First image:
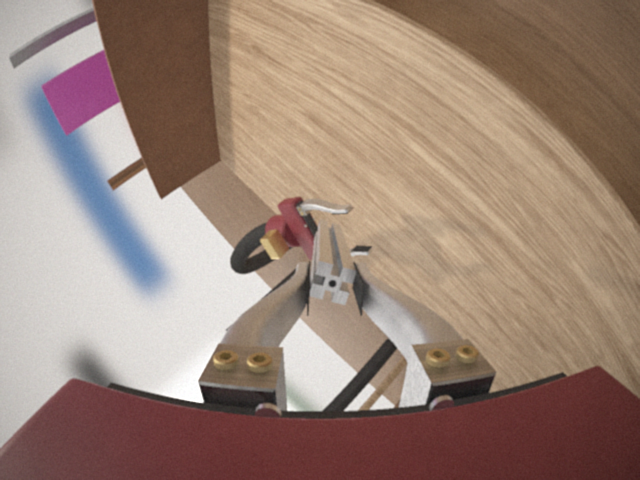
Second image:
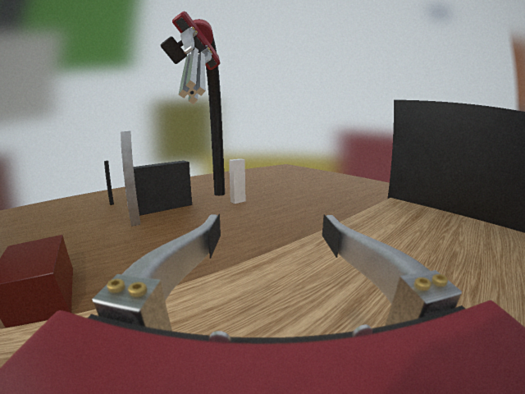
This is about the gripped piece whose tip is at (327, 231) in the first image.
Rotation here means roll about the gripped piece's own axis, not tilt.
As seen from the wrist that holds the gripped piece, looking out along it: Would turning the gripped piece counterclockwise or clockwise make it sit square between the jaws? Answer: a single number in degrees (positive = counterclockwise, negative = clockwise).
15.6

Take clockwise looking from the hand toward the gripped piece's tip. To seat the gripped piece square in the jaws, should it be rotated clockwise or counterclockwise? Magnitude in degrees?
counterclockwise, 15.6°

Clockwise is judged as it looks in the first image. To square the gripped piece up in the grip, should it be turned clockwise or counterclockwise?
counterclockwise
